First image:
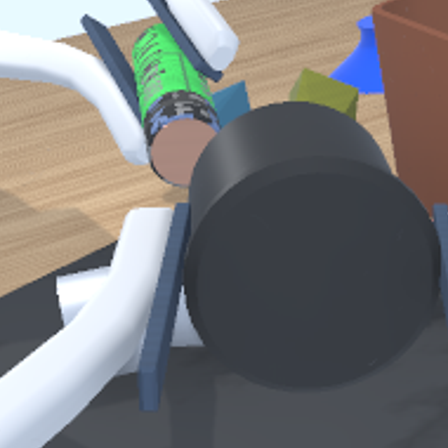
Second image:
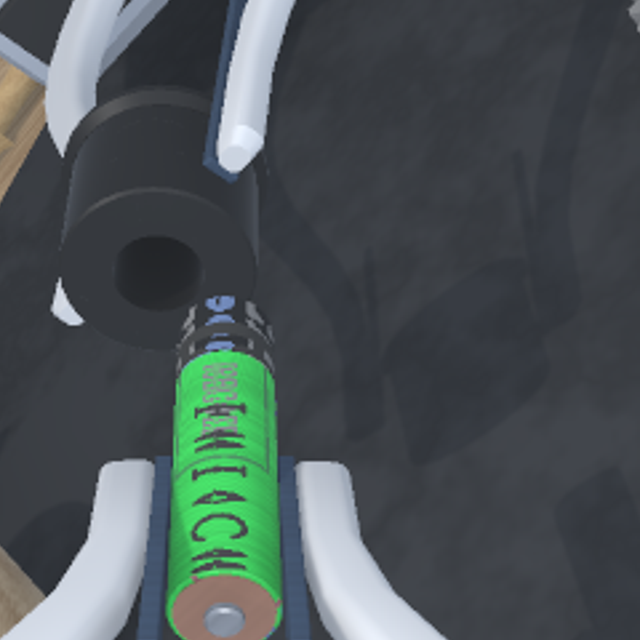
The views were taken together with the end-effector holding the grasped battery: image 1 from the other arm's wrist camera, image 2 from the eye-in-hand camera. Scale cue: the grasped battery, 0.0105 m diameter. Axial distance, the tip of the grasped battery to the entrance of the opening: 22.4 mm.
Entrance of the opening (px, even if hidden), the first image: (290, 197)
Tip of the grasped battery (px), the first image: (186, 152)
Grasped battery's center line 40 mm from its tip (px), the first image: (166, 61)
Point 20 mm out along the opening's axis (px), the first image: (273, 141)
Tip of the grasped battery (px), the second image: (225, 333)
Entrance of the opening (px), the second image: (158, 274)
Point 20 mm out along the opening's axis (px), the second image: (150, 374)
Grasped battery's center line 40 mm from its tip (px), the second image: (224, 583)
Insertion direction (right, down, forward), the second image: [-0.01, -0.66, 0.75]
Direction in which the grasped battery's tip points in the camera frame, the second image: [-0.02, -0.63, 0.78]
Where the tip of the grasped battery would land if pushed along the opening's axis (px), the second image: (227, 222)
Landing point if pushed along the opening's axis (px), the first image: (195, 217)

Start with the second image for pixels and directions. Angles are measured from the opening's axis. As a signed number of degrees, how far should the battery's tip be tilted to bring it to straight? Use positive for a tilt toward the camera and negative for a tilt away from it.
+2°

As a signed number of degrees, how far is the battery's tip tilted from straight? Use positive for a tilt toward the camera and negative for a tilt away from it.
-2°

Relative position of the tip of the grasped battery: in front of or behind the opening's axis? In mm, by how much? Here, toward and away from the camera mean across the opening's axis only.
In front, 8 mm

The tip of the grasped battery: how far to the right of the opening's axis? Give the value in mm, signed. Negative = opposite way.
8

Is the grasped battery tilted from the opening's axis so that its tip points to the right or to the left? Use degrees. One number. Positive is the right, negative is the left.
0

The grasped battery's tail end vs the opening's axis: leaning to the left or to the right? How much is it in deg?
0°
